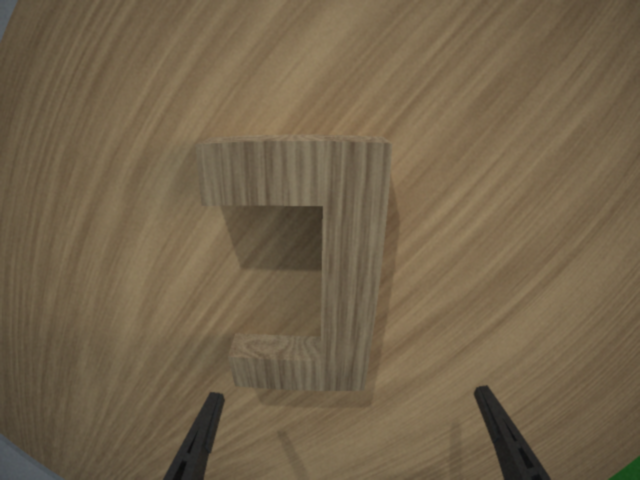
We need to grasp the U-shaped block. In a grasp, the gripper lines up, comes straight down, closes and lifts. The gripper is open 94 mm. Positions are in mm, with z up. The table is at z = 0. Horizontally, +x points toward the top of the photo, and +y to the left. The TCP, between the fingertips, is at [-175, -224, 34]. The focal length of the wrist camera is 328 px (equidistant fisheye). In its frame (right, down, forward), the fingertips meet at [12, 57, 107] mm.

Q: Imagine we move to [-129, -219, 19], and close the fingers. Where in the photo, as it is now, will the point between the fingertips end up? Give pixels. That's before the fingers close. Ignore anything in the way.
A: [342, 270]

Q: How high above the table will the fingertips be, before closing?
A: 19 mm

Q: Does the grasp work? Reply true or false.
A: false
